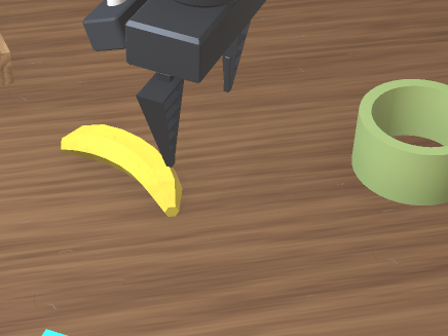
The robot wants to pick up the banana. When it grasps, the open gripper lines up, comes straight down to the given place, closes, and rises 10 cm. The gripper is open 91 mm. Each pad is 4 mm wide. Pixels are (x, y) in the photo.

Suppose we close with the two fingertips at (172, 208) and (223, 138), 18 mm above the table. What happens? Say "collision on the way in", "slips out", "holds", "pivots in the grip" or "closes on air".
closes on air
